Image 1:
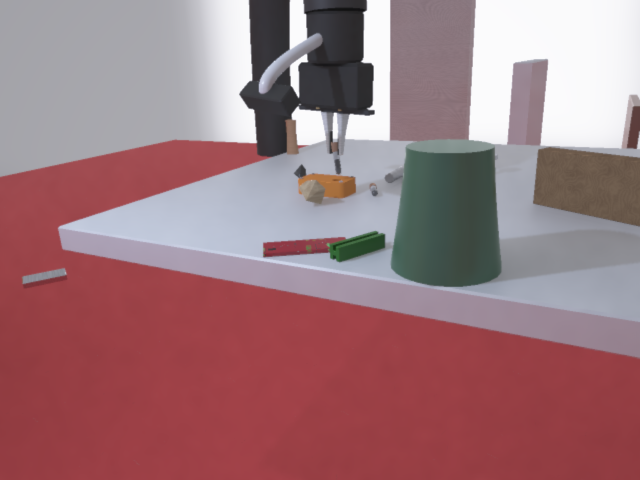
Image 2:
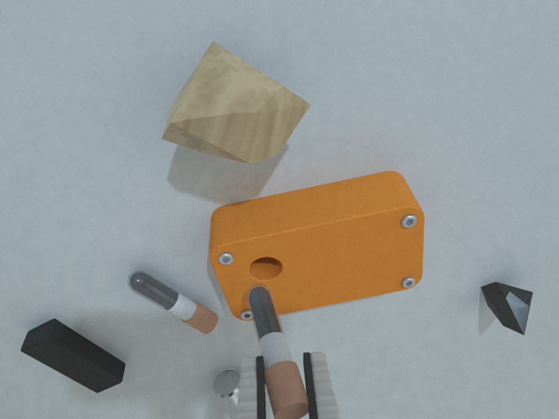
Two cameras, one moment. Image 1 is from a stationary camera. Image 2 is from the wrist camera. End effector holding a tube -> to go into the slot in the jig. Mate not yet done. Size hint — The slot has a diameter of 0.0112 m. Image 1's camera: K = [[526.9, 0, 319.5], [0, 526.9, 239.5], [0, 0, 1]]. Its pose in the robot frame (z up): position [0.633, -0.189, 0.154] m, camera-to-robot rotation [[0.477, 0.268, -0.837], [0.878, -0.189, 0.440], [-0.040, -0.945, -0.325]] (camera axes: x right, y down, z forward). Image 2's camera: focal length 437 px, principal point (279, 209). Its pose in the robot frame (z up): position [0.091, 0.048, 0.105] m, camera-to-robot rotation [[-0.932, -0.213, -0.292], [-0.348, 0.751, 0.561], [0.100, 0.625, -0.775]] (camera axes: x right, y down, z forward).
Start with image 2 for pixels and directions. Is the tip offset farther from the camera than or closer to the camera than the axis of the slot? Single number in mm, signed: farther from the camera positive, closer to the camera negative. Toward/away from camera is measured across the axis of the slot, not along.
0

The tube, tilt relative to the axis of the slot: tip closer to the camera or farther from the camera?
closer

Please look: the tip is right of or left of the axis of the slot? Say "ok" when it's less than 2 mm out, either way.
left

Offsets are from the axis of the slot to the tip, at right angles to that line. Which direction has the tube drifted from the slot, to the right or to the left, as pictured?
It has drifted to the left.

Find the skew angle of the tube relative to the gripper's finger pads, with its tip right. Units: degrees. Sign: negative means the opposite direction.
-12

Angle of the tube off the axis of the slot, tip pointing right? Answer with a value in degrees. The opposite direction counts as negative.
-9

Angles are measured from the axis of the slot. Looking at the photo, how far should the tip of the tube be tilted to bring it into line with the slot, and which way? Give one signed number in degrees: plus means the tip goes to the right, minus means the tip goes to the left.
9°
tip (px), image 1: (339, 174)
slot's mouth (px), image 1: (337, 179)
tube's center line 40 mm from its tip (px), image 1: (334, 143)
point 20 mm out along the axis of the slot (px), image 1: (336, 164)
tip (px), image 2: (256, 287)
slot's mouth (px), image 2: (265, 269)
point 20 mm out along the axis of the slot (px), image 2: (270, 318)
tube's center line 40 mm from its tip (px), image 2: (290, 405)
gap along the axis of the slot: 7 mm
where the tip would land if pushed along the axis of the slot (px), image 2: (255, 270)
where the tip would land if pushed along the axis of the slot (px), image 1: (339, 180)
